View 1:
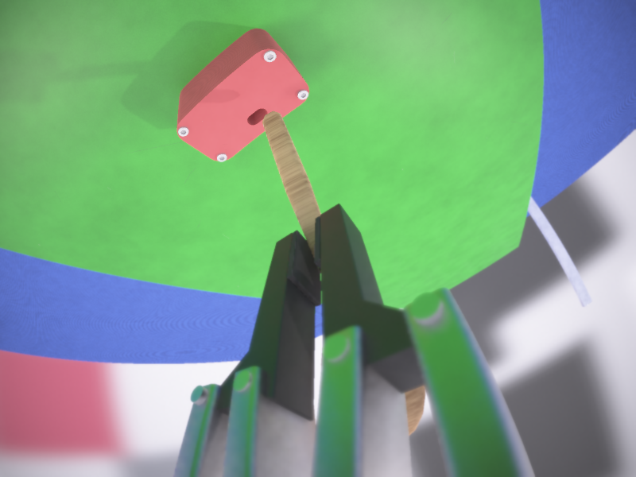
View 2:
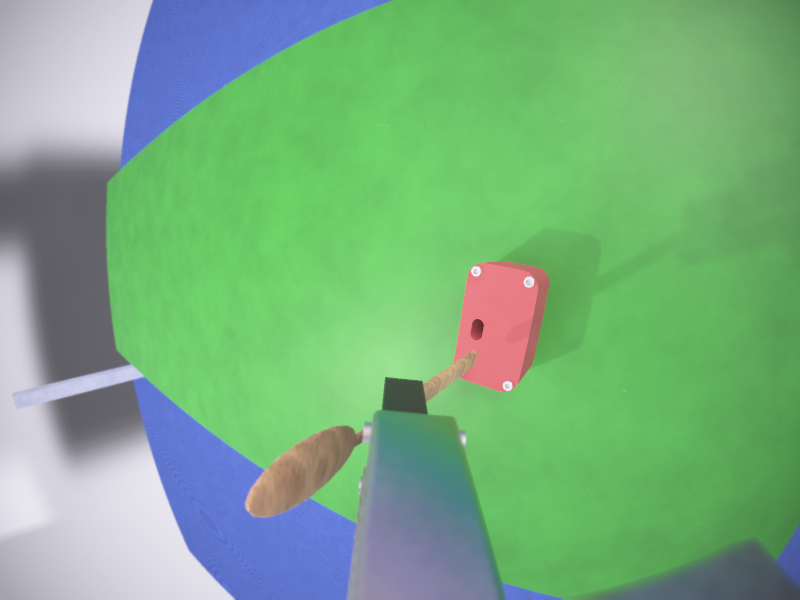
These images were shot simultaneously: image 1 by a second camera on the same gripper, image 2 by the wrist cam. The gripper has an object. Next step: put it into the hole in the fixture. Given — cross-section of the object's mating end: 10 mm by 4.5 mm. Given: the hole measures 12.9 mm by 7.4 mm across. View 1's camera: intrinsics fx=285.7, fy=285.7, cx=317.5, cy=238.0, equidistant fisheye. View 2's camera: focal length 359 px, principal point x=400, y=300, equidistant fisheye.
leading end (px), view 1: x=270, y=114
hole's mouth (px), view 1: x=257, y=116
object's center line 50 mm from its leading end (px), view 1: x=297, y=185
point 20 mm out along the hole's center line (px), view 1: x=263, y=137
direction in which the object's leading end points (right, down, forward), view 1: [-0.32, -0.82, 0.48]
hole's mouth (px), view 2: x=477, y=329
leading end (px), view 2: x=474, y=356
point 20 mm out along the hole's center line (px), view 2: x=463, y=337
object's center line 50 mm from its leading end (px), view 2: x=431, y=388
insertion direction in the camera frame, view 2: [0.54, -0.13, 0.83]
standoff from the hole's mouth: 17.1 mm
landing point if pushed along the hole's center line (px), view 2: x=484, y=349
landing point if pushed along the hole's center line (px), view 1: x=263, y=98
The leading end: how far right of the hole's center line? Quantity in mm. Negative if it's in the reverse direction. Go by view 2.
+5.5
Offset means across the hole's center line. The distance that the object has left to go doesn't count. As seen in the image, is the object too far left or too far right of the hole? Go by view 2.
Too far right
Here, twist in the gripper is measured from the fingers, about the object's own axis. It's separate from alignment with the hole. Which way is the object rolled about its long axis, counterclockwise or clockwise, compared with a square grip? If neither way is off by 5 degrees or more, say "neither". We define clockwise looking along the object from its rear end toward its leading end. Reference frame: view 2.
clockwise
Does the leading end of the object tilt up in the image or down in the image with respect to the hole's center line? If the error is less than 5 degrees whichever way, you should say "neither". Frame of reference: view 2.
neither
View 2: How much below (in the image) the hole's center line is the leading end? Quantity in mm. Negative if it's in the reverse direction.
+10.9
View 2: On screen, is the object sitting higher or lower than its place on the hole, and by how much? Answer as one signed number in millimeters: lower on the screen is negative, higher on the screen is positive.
-10.9 mm
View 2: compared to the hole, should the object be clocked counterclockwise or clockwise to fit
counterclockwise
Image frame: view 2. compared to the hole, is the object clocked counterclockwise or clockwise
clockwise
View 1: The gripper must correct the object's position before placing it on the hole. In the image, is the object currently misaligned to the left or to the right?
To the right
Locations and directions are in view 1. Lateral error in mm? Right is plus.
6.7 mm
